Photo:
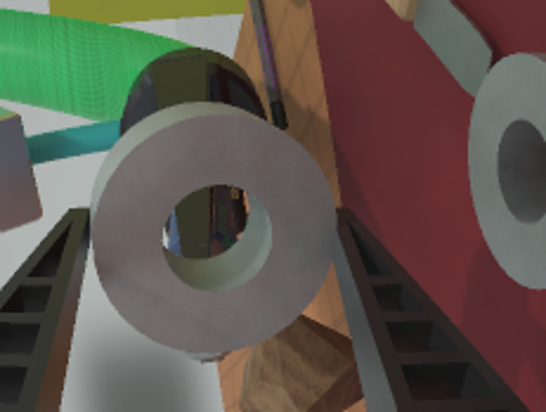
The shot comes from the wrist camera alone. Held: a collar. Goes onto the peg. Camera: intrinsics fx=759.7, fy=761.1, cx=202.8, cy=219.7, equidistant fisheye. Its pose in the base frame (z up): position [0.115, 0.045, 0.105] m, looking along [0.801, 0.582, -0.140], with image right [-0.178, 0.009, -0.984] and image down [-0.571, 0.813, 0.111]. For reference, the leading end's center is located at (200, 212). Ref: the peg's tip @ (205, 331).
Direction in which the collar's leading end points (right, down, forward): [-0.17, -0.27, 0.95]
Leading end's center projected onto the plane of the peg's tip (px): (200, 206)

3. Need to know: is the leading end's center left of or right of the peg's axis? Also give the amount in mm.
0 mm

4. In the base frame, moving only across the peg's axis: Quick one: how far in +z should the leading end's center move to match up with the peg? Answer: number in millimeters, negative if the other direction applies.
+1

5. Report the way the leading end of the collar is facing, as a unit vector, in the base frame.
[0.94, 0.33, 0.00]

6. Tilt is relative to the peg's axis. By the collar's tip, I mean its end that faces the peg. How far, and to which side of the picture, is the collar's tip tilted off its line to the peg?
9° to the left

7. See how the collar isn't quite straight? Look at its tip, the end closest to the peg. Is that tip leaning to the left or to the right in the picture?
Left

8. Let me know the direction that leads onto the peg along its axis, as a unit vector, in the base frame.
[0.93, 0.34, -0.16]

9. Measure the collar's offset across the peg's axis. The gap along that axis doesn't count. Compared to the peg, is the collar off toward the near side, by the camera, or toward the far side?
Toward the near side, 30 mm.

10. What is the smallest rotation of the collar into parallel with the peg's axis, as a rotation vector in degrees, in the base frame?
[-3, 9, 1]

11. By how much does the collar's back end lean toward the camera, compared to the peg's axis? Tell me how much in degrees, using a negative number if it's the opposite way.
0
